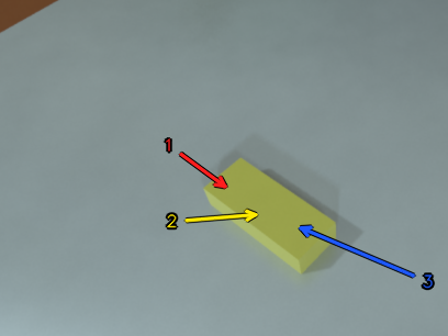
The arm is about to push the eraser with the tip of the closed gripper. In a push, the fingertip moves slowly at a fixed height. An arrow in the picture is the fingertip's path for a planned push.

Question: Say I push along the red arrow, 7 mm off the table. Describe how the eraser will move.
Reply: It slides along with almost no turn.
